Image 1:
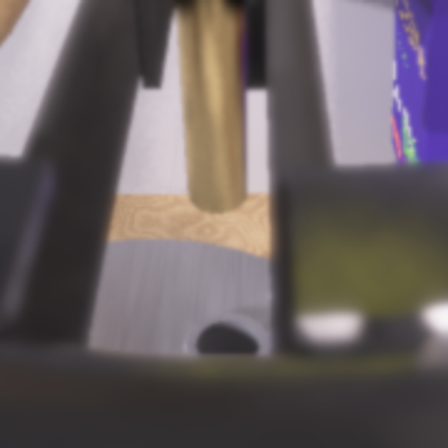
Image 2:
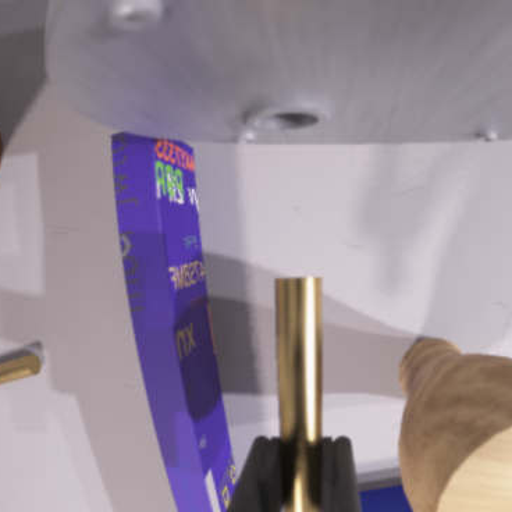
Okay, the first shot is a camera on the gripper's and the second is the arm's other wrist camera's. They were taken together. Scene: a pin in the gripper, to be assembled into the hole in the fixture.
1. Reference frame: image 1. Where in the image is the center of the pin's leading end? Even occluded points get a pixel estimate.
(217, 192)

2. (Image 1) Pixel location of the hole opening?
(228, 343)

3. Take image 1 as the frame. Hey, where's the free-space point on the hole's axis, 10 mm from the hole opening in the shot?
(224, 313)

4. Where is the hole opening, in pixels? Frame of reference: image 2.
(286, 121)

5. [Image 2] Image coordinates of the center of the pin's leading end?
(298, 277)

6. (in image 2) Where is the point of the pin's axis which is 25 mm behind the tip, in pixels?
(300, 383)

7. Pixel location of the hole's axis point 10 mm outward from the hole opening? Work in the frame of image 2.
(289, 168)

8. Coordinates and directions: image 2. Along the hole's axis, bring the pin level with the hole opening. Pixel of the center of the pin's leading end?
(289, 133)

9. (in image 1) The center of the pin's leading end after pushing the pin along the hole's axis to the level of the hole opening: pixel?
(230, 307)

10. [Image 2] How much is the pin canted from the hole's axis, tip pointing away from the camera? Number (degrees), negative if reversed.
4.3

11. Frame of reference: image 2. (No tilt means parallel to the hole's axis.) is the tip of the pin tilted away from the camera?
yes

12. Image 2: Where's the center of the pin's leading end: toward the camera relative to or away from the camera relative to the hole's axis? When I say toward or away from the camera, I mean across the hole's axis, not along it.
away

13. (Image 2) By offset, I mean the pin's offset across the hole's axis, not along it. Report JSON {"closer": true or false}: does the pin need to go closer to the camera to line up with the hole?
{"closer": true}
